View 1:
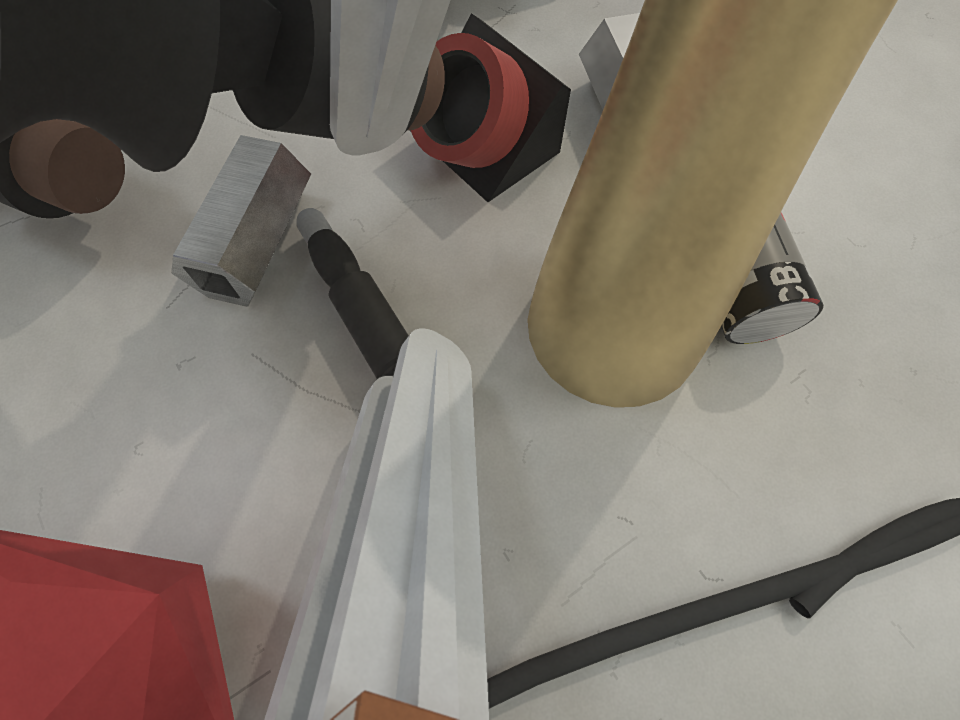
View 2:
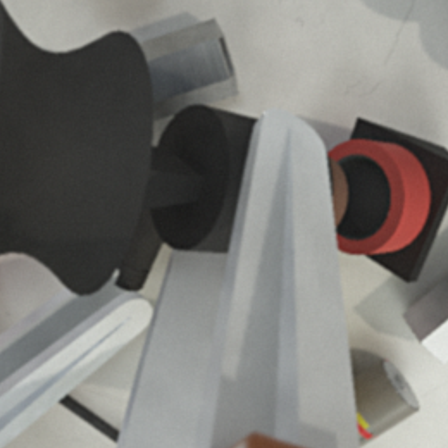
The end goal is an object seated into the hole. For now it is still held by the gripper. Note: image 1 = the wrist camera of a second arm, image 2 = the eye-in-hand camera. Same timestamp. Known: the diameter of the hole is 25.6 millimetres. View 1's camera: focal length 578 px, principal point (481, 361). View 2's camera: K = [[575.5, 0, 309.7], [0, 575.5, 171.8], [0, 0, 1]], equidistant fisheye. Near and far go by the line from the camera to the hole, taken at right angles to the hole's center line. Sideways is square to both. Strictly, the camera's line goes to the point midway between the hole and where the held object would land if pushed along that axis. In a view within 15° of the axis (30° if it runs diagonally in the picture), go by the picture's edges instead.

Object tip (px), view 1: (413, 83)
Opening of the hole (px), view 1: (452, 98)
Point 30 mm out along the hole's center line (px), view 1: (386, 72)
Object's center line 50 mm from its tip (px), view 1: (247, 39)
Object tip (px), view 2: (316, 196)
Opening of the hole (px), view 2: (354, 197)
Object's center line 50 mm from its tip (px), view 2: (168, 174)
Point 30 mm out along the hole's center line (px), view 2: (290, 196)
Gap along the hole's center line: 18.9 mm
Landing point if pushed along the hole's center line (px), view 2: (354, 197)
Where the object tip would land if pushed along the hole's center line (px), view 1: (452, 98)
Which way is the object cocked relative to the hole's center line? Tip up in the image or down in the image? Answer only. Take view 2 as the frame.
Down
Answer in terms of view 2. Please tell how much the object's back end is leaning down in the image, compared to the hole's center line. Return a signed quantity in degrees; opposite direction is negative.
-6
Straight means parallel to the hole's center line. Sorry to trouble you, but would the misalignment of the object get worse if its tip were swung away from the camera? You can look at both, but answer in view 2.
No
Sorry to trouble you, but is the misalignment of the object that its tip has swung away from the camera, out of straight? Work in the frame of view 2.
No
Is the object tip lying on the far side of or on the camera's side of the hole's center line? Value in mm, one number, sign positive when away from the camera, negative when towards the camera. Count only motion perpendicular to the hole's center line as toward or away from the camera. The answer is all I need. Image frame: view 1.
0.0
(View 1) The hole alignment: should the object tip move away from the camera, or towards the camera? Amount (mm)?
0.0 mm
